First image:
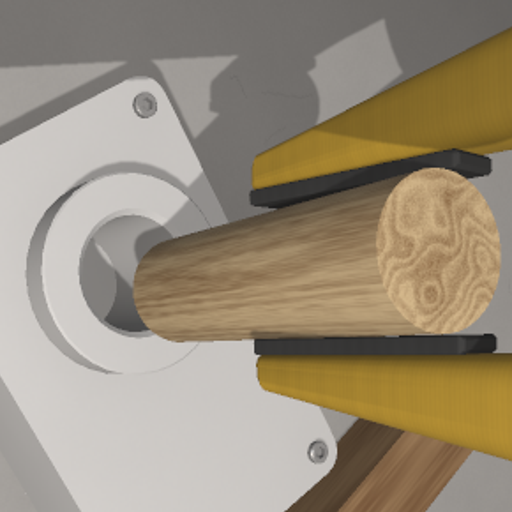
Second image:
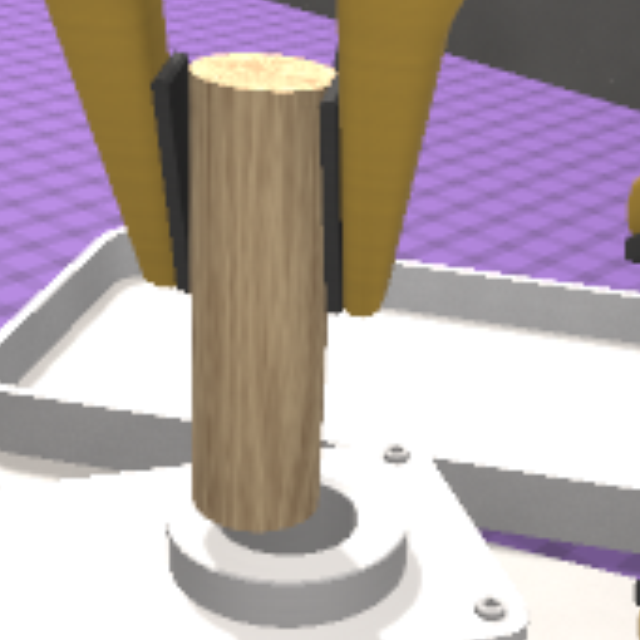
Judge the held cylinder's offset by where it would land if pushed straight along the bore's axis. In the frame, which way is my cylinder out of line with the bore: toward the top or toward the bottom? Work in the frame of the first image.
bottom
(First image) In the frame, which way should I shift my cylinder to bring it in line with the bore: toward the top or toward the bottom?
top
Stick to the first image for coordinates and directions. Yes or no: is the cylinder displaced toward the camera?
No
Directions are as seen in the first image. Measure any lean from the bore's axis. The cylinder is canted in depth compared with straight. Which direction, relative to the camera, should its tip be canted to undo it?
Toward the camera
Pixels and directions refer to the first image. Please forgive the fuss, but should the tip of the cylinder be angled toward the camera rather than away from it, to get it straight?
Yes
